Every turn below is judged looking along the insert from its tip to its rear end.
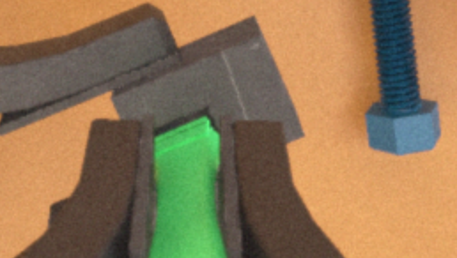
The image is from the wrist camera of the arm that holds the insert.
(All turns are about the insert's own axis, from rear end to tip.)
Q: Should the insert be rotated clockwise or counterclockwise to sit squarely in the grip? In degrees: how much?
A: counterclockwise, 24.4°
